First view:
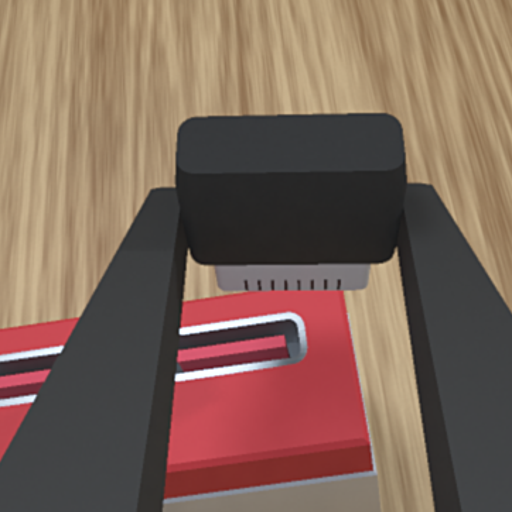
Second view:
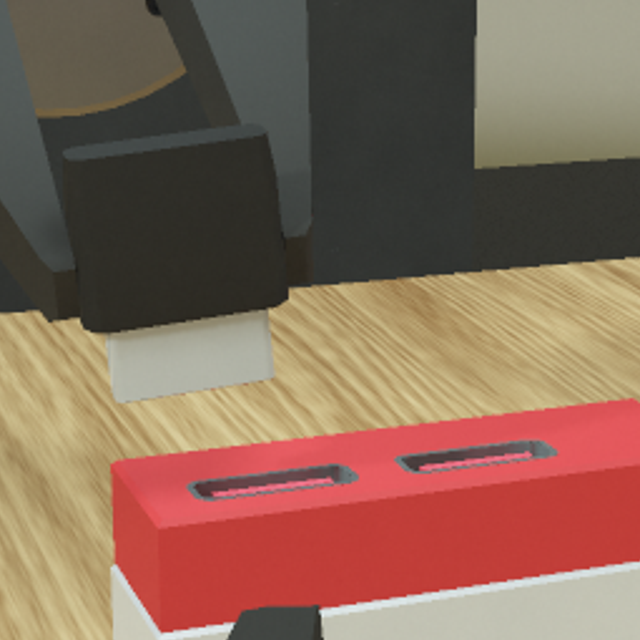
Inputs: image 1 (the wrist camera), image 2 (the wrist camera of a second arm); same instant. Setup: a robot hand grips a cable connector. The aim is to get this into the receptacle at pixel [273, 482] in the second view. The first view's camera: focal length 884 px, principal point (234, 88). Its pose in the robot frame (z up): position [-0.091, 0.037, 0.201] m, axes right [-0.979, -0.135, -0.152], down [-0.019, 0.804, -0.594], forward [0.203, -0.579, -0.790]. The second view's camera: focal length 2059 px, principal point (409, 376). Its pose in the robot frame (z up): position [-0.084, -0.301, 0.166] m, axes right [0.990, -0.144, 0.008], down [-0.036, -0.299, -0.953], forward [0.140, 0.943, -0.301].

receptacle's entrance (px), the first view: (230, 346)
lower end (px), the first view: (292, 272)
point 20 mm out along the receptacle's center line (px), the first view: (209, 298)
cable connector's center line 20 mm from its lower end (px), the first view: (290, 206)
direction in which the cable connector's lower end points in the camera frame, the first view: [0.06, 0.61, 0.79]
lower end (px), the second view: (193, 385)
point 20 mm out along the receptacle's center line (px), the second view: (271, 353)
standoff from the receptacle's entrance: 17 mm
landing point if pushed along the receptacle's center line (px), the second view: (196, 500)
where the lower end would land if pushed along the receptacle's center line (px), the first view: (302, 316)
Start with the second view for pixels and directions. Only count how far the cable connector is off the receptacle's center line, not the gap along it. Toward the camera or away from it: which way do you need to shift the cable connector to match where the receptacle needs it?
Away
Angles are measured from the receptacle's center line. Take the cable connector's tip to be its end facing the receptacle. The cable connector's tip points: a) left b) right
b
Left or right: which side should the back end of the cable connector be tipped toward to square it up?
Right
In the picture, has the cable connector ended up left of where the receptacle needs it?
Yes
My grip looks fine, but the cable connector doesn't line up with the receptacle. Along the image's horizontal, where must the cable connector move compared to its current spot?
To the right of it.
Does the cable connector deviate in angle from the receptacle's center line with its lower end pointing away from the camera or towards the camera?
away
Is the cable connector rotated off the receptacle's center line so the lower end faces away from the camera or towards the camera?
away
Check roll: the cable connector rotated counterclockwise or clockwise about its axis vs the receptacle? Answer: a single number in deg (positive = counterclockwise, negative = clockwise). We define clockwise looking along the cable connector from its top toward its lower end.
-6
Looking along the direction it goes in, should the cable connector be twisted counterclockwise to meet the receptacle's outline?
Yes.
